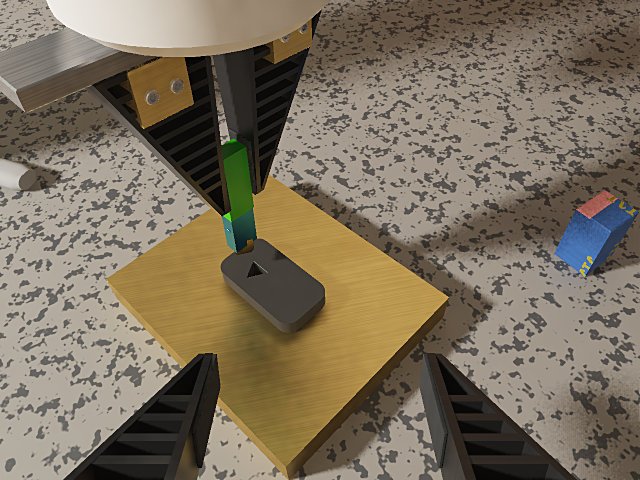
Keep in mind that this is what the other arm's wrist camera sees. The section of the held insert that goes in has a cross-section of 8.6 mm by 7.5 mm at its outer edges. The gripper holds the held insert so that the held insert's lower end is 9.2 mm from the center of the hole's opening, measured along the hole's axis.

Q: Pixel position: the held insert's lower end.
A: (243, 250)

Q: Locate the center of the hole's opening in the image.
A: (255, 270)

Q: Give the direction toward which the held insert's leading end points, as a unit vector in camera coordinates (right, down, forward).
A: [0.00, 0.68, 0.73]

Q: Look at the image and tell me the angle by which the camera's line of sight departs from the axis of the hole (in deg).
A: 38°

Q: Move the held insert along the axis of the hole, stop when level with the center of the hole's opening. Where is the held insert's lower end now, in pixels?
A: (246, 263)

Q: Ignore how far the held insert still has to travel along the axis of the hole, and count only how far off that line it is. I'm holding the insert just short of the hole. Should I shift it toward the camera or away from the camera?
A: I should shift it toward the camera.

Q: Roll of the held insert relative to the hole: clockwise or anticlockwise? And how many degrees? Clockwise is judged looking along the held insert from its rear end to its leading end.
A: Anticlockwise, 1°

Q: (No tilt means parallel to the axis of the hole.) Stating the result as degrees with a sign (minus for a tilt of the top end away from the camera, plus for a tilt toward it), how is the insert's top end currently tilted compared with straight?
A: -2°

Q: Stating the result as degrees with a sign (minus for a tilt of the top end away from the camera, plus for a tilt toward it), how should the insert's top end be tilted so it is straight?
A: +2°

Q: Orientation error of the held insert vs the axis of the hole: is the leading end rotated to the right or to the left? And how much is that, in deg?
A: Left, 2°
